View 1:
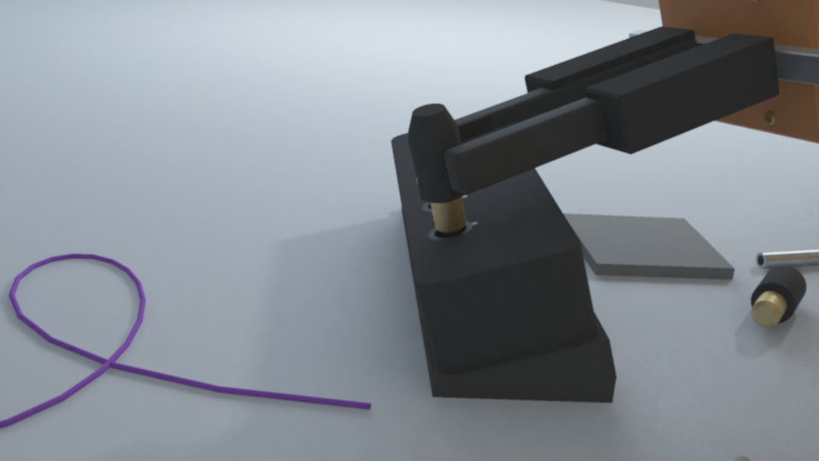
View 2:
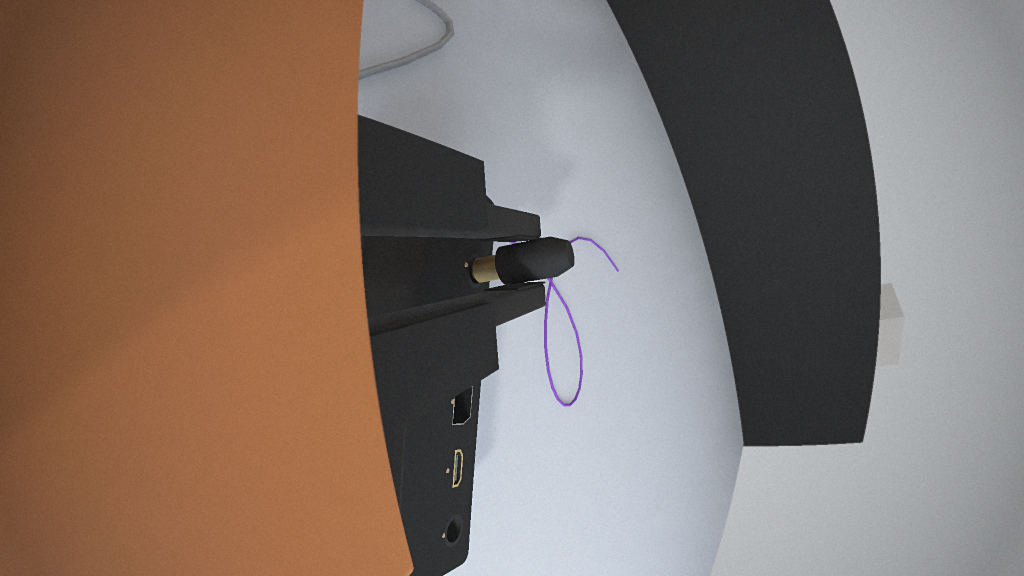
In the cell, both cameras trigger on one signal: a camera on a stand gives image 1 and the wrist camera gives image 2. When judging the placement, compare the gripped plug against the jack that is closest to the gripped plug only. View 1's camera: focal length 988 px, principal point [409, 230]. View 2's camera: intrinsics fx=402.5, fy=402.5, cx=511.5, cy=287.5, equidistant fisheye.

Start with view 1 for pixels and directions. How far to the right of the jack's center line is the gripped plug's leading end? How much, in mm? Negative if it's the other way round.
1
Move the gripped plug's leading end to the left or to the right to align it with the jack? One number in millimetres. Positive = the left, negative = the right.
1
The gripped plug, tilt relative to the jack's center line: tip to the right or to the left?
left
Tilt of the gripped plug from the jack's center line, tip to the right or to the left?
left
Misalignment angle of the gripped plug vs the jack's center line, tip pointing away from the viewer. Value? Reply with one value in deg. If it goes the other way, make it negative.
6
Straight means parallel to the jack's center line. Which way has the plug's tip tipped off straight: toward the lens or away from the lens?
Away from the lens, by 6°.
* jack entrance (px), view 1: [450, 230]
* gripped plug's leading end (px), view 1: [451, 228]
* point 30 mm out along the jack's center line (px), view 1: [430, 148]
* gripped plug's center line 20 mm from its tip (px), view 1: [441, 175]
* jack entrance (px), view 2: [475, 270]
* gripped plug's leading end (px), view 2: [475, 271]
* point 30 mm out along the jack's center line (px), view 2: [539, 266]
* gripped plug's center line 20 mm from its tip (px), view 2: [517, 263]
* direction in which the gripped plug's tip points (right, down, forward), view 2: [-0.90, 0.14, 0.41]
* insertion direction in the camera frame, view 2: [-0.92, 0.04, 0.40]
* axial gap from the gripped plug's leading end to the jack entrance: 1 mm
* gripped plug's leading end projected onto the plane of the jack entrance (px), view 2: [474, 271]
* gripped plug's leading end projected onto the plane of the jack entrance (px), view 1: [452, 229]
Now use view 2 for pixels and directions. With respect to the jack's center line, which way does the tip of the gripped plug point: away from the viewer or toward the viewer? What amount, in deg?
0°
